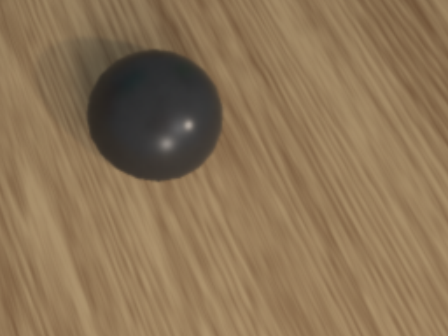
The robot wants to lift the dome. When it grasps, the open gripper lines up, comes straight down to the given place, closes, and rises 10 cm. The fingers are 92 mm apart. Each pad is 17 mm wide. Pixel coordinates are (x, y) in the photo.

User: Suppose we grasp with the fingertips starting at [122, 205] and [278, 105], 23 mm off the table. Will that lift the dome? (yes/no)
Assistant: no
